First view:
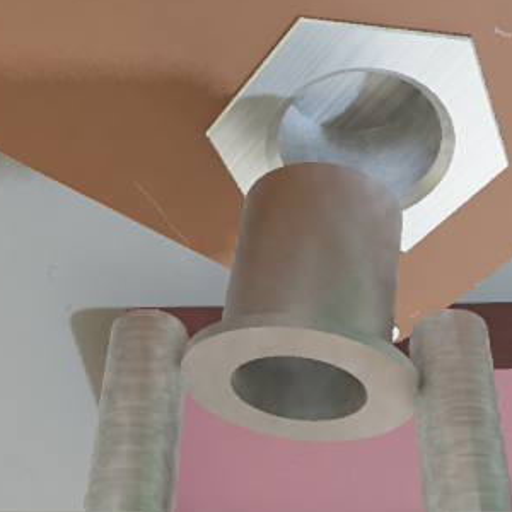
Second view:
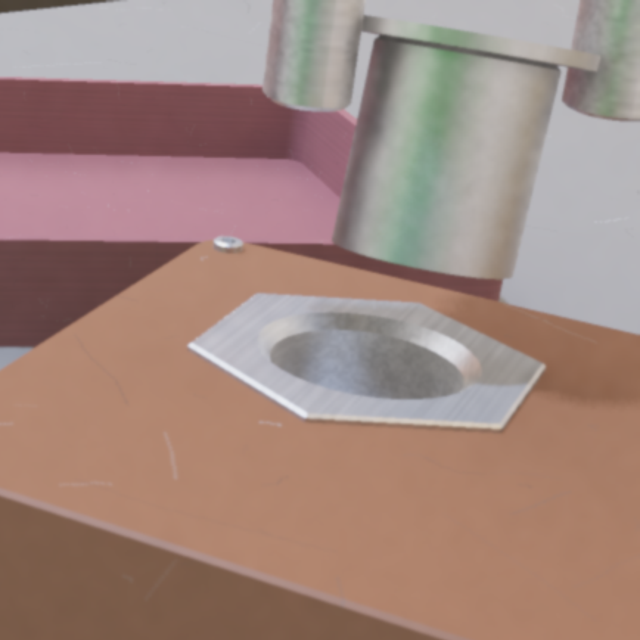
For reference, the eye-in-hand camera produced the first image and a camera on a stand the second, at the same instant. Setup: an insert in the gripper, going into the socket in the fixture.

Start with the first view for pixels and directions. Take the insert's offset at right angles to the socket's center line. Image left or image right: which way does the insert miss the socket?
Image left
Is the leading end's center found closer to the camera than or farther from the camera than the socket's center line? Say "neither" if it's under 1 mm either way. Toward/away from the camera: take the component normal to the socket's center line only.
farther
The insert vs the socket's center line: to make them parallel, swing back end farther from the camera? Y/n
no
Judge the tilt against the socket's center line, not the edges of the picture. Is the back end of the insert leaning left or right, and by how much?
Left, 7.8°
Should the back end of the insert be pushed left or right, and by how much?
Right, 7.8°
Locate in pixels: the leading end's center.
[323, 217]
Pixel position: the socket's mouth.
[360, 150]
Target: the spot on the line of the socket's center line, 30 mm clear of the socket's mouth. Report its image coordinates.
[368, 284]
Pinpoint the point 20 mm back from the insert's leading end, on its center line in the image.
[307, 325]
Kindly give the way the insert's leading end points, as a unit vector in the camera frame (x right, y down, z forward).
[0.12, -0.87, 0.47]
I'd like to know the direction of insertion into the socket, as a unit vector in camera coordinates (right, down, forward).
[0.00, -0.79, 0.61]
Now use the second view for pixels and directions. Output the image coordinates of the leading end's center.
[421, 257]
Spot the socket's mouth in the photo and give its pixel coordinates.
[368, 353]
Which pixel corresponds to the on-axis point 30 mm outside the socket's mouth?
[402, 145]
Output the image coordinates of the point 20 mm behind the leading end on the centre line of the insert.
[453, 114]
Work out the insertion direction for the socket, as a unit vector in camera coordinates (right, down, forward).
[-0.07, 0.92, 0.38]
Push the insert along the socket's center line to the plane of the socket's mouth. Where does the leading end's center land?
[405, 348]
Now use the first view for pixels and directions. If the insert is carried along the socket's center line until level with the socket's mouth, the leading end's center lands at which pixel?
[321, 160]
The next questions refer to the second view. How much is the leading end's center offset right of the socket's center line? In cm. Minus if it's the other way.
0.49
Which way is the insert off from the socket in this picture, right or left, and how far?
Right, 4.9 mm
